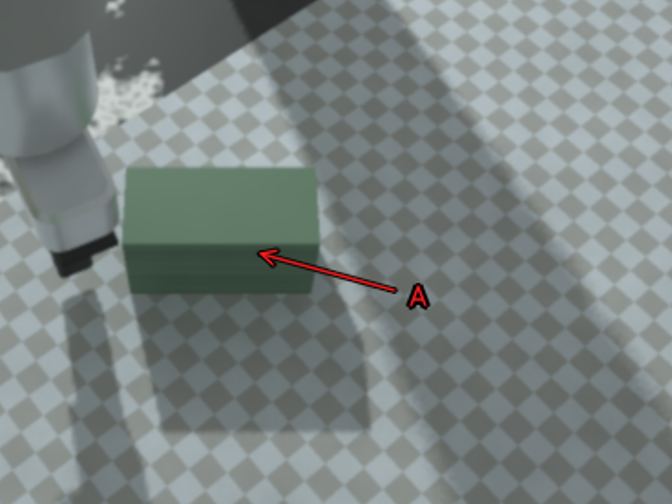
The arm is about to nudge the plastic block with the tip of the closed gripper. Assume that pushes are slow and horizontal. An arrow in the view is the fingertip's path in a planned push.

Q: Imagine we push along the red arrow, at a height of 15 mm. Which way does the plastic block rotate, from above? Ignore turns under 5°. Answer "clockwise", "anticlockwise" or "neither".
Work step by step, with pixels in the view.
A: The push goes from (394, 290) to (261, 253).
In the view, it goes mostly left.
The center of mass is at (220, 232). Projected to the push's height, it's at (220, 242).
The push's line passes through the center of mass.
Pushing left, through the center of mass, slides it with almost no turn.
Answer: neither
